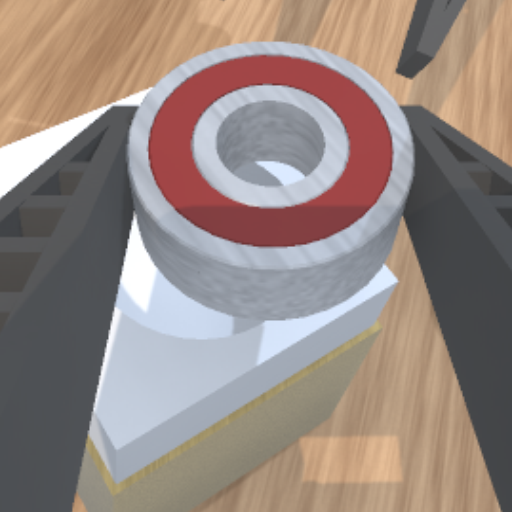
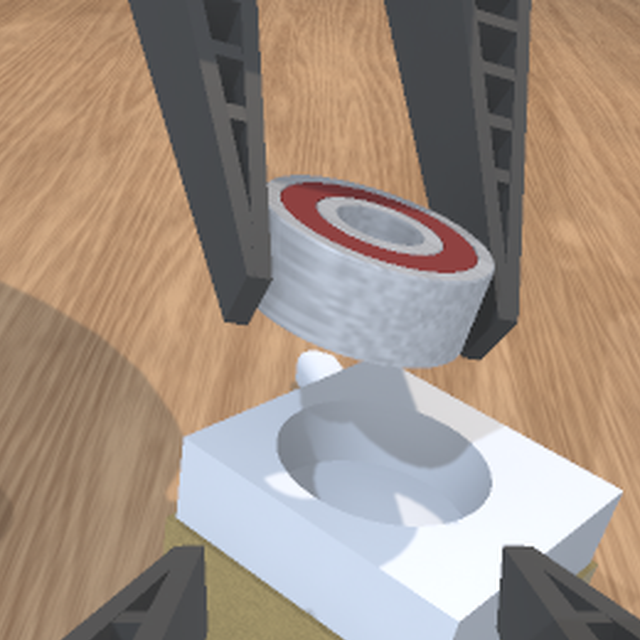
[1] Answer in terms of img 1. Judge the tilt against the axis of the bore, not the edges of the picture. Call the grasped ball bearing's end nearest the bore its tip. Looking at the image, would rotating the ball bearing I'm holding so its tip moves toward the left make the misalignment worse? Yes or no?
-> No
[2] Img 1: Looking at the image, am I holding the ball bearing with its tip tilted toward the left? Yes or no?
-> No
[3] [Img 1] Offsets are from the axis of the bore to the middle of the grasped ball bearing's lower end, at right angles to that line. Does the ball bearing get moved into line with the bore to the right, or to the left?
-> left
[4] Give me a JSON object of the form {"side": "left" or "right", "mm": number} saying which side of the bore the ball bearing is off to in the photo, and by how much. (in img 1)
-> {"side": "right", "mm": 8.8}
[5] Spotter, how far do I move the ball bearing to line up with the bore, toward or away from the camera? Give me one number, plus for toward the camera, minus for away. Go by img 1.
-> -6.2 mm
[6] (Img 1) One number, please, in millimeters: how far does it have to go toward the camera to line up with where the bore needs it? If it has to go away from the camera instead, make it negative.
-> -6.2 mm
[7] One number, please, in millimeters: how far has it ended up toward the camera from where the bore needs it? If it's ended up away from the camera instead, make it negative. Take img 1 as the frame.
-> +6.2 mm
